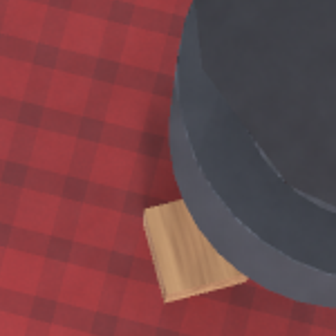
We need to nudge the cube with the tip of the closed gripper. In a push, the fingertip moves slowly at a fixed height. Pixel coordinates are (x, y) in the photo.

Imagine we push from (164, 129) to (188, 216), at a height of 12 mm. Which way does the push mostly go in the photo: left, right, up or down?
down

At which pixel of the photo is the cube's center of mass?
(196, 246)

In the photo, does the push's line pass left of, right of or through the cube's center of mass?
Through it

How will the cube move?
It slides along with almost no turn.
